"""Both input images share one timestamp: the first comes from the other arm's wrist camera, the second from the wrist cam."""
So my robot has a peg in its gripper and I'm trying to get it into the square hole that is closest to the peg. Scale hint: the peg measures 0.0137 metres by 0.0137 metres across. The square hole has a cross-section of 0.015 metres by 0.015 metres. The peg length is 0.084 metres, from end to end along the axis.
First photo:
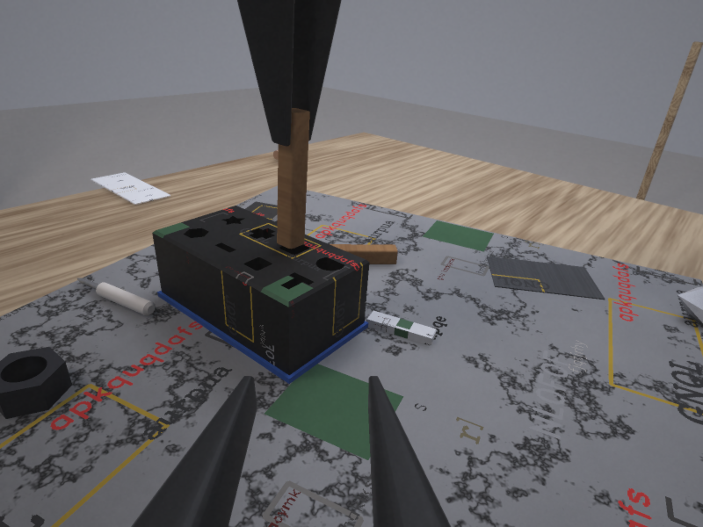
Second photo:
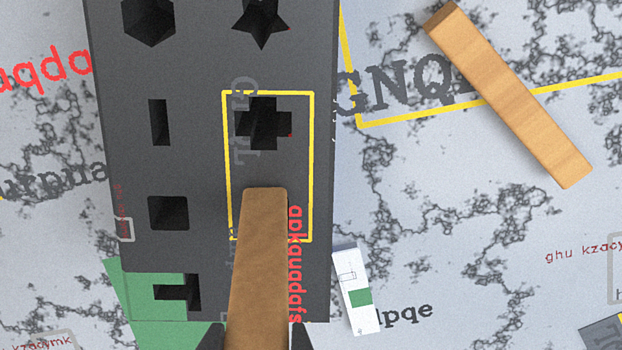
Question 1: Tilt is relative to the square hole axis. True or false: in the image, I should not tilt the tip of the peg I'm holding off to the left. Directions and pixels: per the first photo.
True
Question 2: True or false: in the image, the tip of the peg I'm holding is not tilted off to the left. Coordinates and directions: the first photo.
False
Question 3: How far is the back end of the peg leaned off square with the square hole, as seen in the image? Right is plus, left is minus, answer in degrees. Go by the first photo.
2°
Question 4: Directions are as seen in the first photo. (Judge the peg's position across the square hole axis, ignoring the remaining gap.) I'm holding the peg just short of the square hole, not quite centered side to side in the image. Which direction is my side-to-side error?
Leftward.
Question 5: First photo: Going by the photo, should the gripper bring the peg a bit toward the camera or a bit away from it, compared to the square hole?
A bit toward the camera, 3 mm.
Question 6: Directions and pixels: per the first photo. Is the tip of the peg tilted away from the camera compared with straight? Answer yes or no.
no
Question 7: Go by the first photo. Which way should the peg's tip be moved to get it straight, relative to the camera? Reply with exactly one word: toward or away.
away
